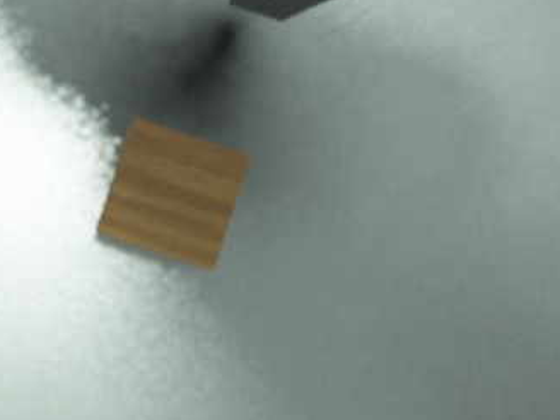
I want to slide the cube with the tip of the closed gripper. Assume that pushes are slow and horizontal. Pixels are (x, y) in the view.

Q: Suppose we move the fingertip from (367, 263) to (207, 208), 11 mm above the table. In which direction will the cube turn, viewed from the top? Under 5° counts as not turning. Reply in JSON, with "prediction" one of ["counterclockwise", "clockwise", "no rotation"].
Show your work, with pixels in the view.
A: In the view, it goes mostly left.
The center of mass is at (168, 195).
The push's line passes through the center of mass.
Pushing left, through the center of mass, slides it with almost no turn.
Answer: {"prediction": "no rotation"}
